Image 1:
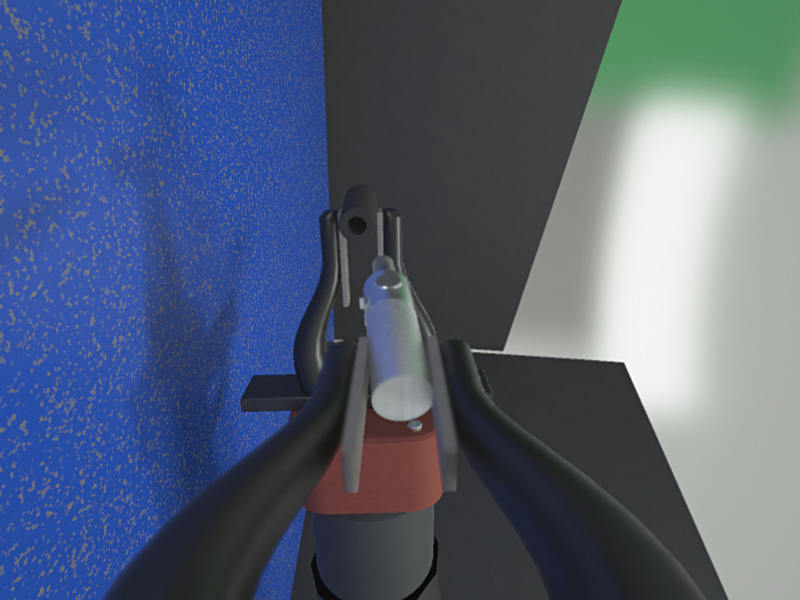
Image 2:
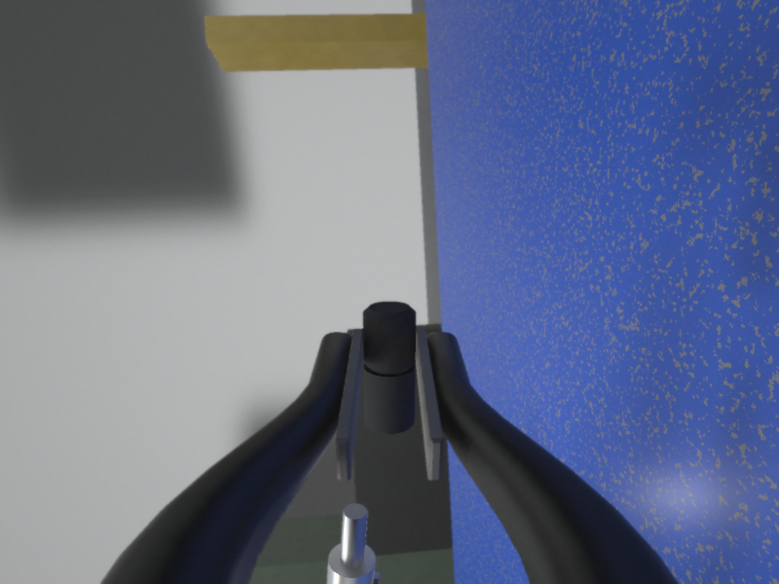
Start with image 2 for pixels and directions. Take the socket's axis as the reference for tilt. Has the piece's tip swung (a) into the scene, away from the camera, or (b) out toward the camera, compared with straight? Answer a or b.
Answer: a

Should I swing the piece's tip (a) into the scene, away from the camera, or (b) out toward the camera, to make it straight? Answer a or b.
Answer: b

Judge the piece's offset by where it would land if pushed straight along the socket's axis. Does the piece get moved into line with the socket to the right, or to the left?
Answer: right

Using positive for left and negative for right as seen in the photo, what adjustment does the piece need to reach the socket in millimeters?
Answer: -7.8 mm

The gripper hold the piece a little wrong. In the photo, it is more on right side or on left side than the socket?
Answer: Left side

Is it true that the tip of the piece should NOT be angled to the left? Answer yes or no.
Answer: no

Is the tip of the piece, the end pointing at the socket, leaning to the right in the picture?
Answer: Yes

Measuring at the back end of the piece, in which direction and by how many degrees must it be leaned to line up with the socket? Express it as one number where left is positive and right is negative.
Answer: -4.7°

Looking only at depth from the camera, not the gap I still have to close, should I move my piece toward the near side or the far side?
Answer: Toward the far side.
